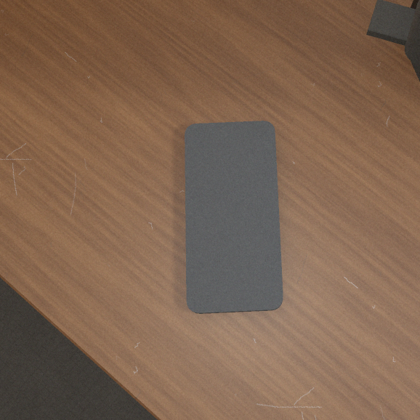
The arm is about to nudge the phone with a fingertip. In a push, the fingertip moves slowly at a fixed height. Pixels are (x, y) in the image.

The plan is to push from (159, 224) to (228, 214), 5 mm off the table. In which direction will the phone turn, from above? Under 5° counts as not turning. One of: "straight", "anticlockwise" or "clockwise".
straight
